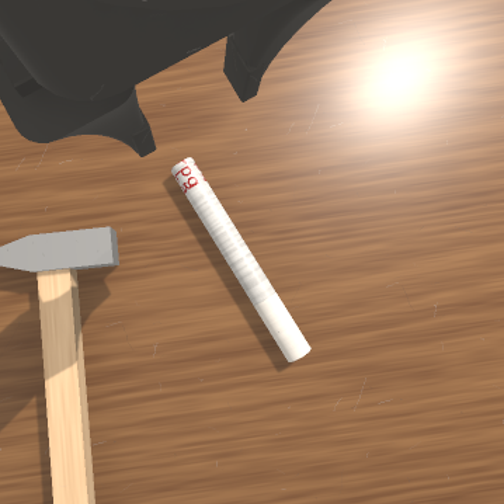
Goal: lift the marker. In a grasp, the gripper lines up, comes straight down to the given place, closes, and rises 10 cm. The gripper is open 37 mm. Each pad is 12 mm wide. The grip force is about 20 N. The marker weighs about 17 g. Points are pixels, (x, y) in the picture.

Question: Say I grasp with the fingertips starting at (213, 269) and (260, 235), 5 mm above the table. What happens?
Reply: It's held firmly, and lifts cleanly.
